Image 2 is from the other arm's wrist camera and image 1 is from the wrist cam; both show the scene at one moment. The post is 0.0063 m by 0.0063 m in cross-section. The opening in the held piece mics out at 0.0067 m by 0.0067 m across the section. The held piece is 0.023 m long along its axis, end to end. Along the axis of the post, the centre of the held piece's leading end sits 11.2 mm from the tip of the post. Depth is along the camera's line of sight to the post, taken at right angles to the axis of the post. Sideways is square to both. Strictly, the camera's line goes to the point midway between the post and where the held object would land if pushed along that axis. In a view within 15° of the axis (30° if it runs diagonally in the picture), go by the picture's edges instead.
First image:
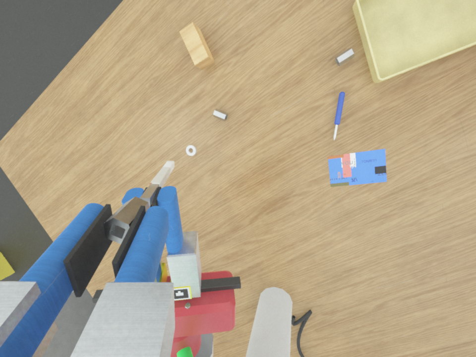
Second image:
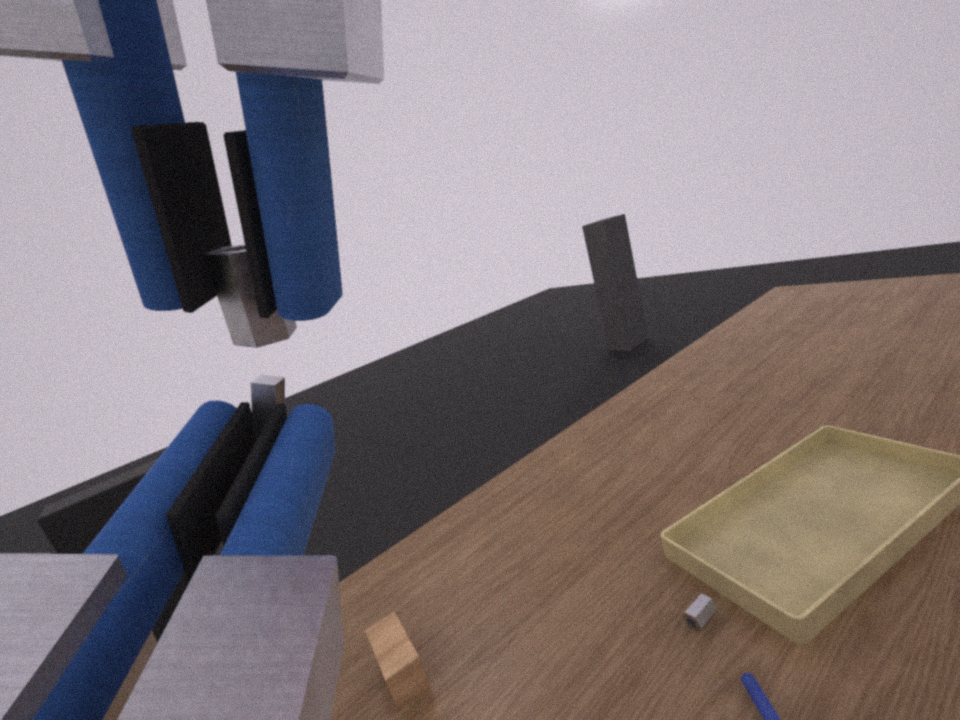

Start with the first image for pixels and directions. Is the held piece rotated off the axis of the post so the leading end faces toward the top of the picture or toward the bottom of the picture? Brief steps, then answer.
Leading end at (138, 208)
20 mm back along its center line: (120, 228)
If it were straight, that would be at (127, 224)
The difference has a component of 4.2 px toward the bottom of the picture
At about 1.83 px/mm, that's 4.2 / 1.83 = 2.3 mm
Its back end leans asin(2.3 / 20) = 7° that way, so its leading end points toward the top of the picture
=> Up
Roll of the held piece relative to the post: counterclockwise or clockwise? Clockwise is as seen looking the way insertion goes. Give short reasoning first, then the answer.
Across its leading end, its midline runs from (126, 202) to (150, 213)
Matched to the post, that would run from (126, 206) to (151, 209)
So it's rolled about 22° clockwise
=> Clockwise
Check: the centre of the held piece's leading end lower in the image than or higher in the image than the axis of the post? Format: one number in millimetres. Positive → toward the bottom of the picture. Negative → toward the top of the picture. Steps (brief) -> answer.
Leading end at (138, 208), post at (144, 202)
Gap along the axis ≈ 11.2 mm
Pushed straight on, it lands at (143, 201)
Its miss has a component of 1.7 px toward the top of the picture
Scale that way ≈ 1.49 px/mm
Offset = 1.7 / 1.49 = 1.1 mm
=> -1.1
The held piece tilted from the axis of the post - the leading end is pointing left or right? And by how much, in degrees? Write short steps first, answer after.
Leading end at (138, 208)
20 mm back along its center line: (120, 228)
If it were straight, that would be at (127, 224)
The difference has a component of 8.4 px left
At about 2.13 px/mm, that's 8.4 / 2.13 = 3.9 mm
Its back end leans asin(3.9 / 20) = 11° that way, so its leading end points right
=> Right, 11°
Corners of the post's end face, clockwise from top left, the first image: (139, 197), (149, 198), (150, 207), (139, 207)
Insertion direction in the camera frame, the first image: [-0.14, -0.27, 0.95]
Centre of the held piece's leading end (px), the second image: (266, 336)
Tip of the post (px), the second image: (268, 379)
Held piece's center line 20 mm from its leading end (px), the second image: (243, 258)
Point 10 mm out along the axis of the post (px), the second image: (266, 342)
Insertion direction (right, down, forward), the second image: [-0.11, 0.95, 0.29]
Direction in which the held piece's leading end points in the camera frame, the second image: [0.08, 0.91, 0.41]
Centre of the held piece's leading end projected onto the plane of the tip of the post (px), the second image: (267, 378)
